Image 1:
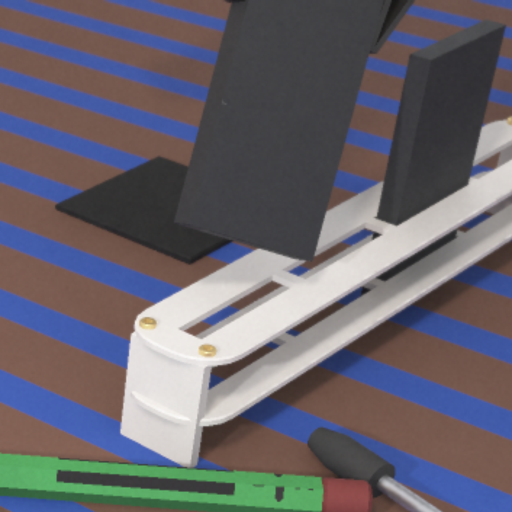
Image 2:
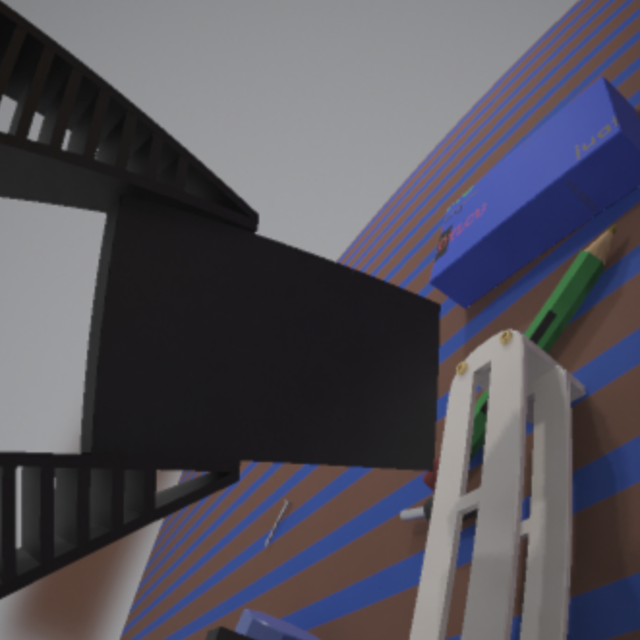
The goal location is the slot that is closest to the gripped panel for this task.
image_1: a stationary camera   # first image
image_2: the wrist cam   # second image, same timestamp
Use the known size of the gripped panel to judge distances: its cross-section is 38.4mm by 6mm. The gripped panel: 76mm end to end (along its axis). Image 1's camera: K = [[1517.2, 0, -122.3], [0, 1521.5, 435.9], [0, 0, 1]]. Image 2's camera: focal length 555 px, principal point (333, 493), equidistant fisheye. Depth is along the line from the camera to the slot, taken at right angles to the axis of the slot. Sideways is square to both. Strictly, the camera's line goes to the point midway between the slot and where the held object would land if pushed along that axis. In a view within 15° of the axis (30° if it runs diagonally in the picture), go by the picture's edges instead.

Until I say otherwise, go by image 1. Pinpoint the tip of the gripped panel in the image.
(244, 242)

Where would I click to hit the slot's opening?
(238, 305)

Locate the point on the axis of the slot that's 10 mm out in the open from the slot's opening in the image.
(244, 269)

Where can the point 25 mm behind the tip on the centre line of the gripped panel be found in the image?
(272, 138)

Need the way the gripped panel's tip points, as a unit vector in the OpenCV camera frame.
[-0.24, 0.97, 0.10]

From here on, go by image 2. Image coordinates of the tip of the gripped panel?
(428, 386)

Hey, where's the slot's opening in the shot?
(477, 423)

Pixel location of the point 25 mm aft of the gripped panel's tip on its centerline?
(349, 368)

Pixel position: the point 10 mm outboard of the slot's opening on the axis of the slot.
(446, 402)

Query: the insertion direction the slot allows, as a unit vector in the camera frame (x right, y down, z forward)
[0.83, 0.43, 0.36]

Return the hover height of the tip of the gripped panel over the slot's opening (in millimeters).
16.6

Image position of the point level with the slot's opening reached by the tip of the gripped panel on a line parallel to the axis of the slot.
(480, 421)

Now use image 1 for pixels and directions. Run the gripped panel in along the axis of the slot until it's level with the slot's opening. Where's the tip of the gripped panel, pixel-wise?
(235, 304)

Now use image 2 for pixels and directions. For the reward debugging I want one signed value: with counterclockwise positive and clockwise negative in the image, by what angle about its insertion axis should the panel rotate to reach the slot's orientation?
21°

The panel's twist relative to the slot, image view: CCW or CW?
CW

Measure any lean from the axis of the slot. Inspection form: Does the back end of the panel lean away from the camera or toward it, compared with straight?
The back end leans 29° toward the camera.

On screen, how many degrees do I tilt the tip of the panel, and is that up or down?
12°, down

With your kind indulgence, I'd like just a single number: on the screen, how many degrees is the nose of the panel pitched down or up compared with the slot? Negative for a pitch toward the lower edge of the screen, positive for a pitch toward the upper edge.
+12°

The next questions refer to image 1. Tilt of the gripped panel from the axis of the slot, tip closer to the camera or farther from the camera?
Closer

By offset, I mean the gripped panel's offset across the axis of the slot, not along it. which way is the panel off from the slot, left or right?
left

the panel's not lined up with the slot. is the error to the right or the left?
to the left
